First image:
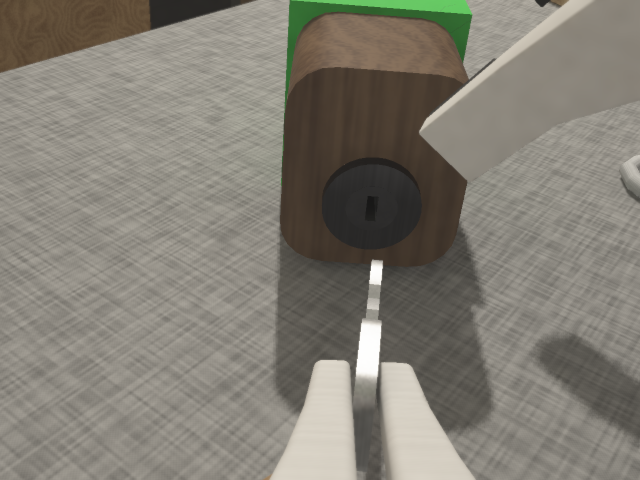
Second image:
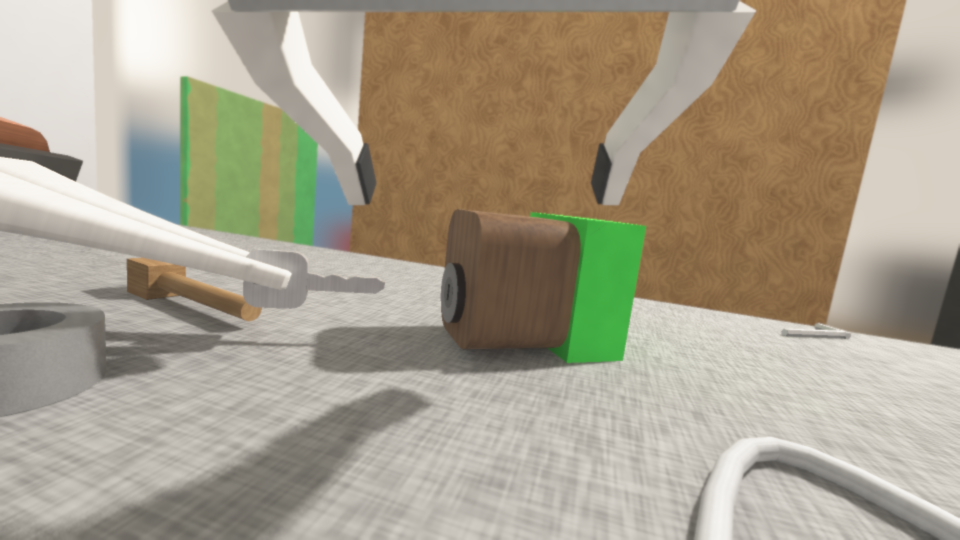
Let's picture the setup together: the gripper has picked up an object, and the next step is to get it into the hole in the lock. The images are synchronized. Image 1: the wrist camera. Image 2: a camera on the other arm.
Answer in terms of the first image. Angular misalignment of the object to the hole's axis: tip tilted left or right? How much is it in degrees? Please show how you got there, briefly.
Tip at (377, 263)
30 mm back along its center line: (367, 362)
If it were straight, that would be at (384, 363)
The difference has a component of 16.3 px left
At about 5.66 px/mm, that's 16.3 / 5.66 = 2.9 mm
Its rear end leans asin(2.9 / 30) = 6° that way, so its tip points right
Final answer: Right, 6 degrees
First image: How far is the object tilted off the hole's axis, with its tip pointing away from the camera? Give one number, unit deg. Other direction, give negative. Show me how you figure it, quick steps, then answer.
If it were straight, the object would be seen about 36° from end-on
It's seen about 36° from end-on
Its rear end leans 36 - 36 = 0°
Final answer: 0
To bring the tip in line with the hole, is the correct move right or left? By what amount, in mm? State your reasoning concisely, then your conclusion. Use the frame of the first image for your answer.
Tip at (377, 263), hole at (371, 208)
Gap along the axis ≈ 25.5 mm
Pushed straight in, it lands at (372, 201)
Its miss has a component of 1.4 px right
Scale that way ≈ 4.15 px/mm
Offset = 1.4 / 4.15 = 0.3 mm
Final answer: Left, 0.3 mm
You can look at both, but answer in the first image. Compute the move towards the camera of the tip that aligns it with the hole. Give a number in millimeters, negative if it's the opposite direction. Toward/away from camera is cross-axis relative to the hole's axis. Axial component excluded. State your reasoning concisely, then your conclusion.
The first image: tip at (377, 263), hole at (371, 208)
The second image: tip at (384, 285), hole at (448, 292)
Let g be the gap along the axis, d the offset away from the first image's camera, and s the offset to the right in the first image
s ≈ 0.3 mm
In the first image it looks 11.7 mm out along the axis: 0.53 g + 0.85 d = 11.7
In the second image it looks 24.4 mm out along the axis: 0.96 g + 0.02 d - 0.27 s = 24.4
Solving: g = 25.5 mm, d = -2.2 mm
Final answer: -2.2
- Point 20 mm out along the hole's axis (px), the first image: (374, 256)
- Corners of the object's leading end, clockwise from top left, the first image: (372, 259), (382, 260), (381, 268), (371, 267)
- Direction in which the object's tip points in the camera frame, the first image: [0.12, -0.55, 0.83]
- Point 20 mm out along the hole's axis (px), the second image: (398, 290)
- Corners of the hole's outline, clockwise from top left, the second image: (448, 283), (450, 284), (448, 301), (446, 300)
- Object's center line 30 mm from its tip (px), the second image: (299, 280)
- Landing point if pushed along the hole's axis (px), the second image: (448, 287)
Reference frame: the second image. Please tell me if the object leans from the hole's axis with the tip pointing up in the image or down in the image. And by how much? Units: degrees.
Down, 1 degree
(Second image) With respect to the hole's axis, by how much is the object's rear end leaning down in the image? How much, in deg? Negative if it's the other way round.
-1
